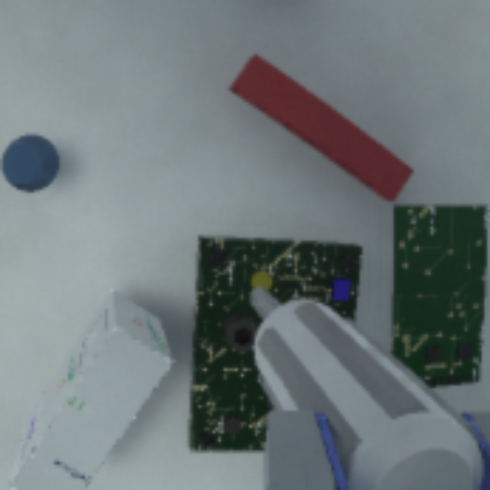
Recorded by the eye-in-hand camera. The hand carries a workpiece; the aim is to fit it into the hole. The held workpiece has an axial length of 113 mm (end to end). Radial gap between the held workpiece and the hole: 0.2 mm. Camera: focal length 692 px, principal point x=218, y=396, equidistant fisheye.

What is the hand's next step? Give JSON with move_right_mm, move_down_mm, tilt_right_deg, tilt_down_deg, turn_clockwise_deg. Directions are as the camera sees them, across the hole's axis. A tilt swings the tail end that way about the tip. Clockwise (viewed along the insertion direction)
{"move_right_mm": 0.7, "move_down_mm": 18.3, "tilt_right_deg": 1, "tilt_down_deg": -2, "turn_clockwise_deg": 2}
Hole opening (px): x=243, y=336
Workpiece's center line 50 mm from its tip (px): x=305, y=351
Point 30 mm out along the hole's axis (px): x=264, y=363
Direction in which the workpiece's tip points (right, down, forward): [-0.14, -0.37, 0.92]
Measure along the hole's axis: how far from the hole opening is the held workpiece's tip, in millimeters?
Can't tell exactly at this size: about 20 to 43 mm. A closer look would help.
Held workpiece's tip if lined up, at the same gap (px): x=260, y=358
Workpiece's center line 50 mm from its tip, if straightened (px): x=310, y=344
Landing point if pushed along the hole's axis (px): x=241, y=280
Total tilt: 2 degrees
